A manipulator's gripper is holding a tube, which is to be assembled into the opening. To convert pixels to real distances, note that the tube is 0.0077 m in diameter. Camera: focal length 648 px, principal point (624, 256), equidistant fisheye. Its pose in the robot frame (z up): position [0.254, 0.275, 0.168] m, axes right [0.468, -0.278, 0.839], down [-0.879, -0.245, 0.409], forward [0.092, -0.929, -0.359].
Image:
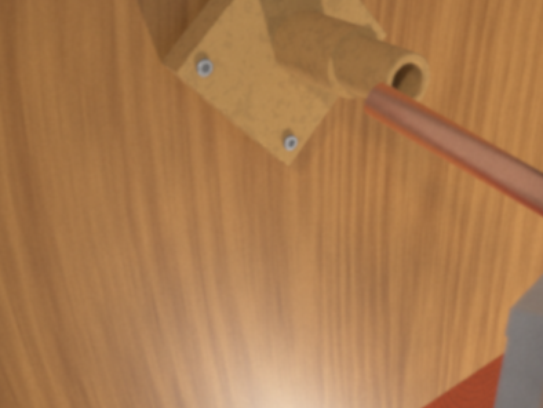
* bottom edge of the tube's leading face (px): (367, 114)

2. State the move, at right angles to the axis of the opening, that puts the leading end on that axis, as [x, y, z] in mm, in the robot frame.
[8.2, -10.5, 0.0]

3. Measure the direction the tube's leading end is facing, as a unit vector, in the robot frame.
[0.04, 0.33, -0.94]

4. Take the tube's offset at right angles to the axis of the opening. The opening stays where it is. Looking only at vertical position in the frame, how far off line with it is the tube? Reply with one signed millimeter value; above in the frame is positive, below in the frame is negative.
-5.9 mm

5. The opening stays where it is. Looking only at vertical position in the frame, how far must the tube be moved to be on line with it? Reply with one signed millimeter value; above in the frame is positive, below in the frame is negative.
+5.9 mm
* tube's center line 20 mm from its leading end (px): (449, 140)

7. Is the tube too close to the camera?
Yes.

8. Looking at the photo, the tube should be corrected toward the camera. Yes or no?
No
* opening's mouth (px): (408, 83)
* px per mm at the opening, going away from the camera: 3.0
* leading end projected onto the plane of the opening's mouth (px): (363, 93)

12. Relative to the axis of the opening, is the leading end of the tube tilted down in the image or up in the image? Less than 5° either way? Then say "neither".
up

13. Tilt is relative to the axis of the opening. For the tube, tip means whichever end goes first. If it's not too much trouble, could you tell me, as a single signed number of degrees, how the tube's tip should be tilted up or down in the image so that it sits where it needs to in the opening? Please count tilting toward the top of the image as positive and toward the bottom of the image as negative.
-6.1°

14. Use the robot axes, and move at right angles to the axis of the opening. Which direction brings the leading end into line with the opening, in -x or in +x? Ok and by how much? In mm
8.2 mm +x
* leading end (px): (375, 98)
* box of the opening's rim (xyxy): [392, 62, 423, 103]
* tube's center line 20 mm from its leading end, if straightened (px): (438, 125)

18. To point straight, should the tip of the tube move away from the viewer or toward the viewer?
away

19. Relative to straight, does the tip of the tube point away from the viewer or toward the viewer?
toward

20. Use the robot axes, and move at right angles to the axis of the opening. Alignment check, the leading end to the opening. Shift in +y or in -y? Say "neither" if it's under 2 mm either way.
-y
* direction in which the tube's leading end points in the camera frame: [-0.86, -0.50, 0.04]
